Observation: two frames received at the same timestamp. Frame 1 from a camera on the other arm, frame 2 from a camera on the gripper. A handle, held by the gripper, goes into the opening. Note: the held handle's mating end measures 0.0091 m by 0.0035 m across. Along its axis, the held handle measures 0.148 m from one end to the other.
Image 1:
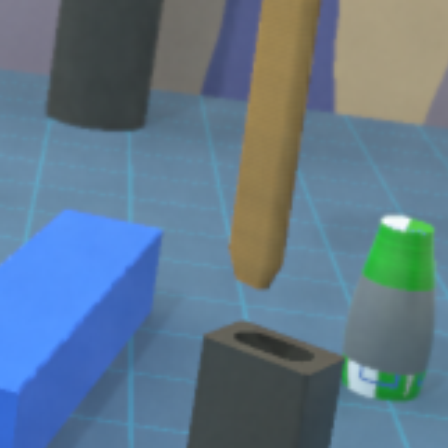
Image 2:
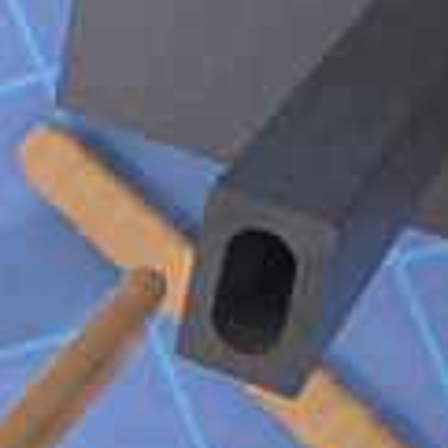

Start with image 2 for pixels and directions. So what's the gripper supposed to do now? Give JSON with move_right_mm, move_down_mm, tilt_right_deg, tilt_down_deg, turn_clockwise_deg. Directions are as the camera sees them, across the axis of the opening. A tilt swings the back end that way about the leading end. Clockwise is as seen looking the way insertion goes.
{"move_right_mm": 6.3, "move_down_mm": 2.3, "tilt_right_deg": 0, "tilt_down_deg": 1, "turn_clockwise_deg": -16}
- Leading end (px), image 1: [251, 283]
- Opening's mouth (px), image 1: [273, 346]
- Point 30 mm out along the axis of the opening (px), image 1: [307, 136]
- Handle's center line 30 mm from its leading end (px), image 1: [282, 65]
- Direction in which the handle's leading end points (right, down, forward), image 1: [-0.10, 0.98, 0.19]
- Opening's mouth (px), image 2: [253, 292]
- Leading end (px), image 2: [146, 296]
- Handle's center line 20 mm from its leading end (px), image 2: [61, 394]
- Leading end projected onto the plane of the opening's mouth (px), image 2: [183, 251]
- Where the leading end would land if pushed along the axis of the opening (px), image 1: [240, 353]
